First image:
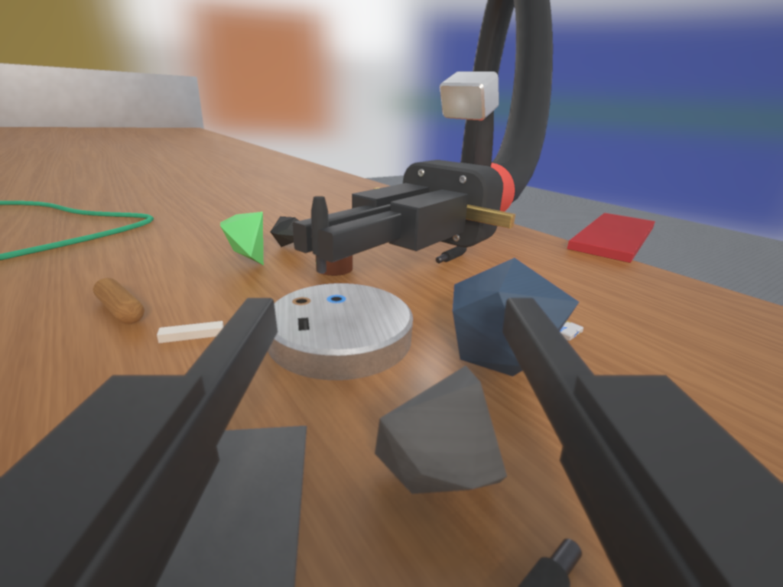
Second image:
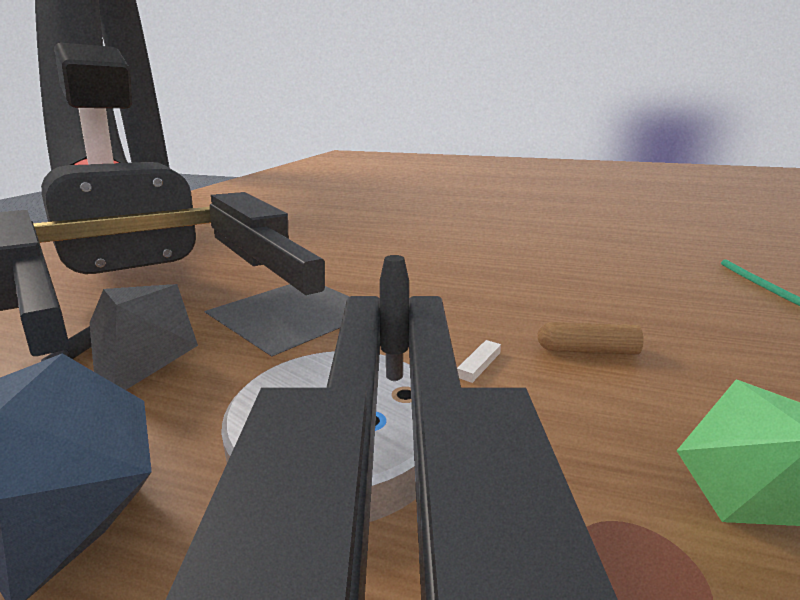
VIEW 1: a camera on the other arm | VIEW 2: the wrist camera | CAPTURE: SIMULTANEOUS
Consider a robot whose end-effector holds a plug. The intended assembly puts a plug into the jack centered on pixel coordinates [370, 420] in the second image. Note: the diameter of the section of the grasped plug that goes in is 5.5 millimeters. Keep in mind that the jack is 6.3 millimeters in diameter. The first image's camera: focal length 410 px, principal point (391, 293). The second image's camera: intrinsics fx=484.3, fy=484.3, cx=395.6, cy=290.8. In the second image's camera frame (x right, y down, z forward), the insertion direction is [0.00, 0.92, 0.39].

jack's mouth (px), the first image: (336, 298)
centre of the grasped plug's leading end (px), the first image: (321, 272)
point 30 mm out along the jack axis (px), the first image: (335, 246)
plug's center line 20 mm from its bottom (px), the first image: (320, 236)
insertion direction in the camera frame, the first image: [-0.04, 0.91, 0.42]
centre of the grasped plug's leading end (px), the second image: (394, 377)
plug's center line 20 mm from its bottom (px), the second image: (394, 321)
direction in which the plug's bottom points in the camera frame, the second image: [0.00, 0.92, 0.39]
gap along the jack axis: 14.3 mm
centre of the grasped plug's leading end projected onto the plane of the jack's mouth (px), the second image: (394, 415)
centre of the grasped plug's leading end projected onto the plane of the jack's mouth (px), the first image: (322, 296)

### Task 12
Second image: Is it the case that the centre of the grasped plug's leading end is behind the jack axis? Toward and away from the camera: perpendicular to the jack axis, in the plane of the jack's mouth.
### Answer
yes

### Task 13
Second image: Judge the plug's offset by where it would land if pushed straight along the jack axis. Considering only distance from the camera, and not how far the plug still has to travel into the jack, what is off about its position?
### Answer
It is too far from the camera

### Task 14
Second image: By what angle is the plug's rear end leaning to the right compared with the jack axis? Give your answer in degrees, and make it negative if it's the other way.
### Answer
0

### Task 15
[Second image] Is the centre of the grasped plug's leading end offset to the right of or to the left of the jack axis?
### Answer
right
